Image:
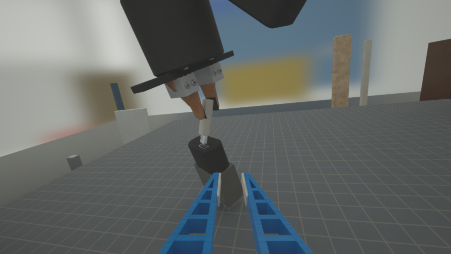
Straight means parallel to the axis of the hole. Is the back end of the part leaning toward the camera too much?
No
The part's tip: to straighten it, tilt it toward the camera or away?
Away, by 15°.
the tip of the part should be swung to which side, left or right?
right
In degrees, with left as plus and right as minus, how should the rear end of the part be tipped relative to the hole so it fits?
+29°
